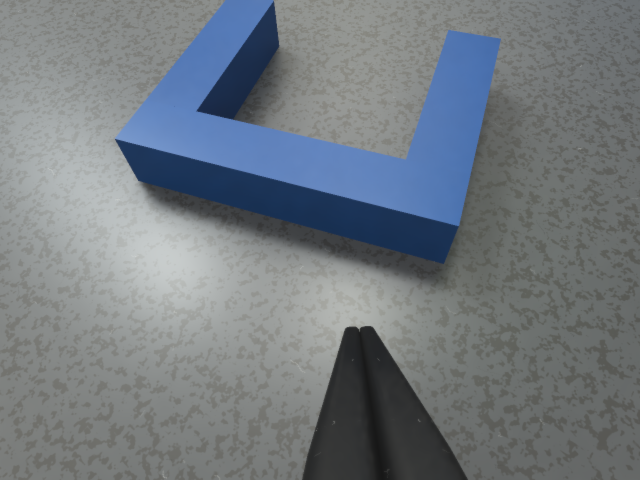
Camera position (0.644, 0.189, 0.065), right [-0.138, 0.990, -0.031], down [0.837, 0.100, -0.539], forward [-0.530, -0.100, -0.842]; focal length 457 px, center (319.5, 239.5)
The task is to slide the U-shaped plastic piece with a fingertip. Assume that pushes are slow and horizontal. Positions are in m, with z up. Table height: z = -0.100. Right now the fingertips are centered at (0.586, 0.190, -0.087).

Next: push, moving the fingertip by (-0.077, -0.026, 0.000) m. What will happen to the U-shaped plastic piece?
It slides along with almost no turn.

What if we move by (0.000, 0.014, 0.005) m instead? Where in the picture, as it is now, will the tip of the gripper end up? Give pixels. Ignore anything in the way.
(400, 336)
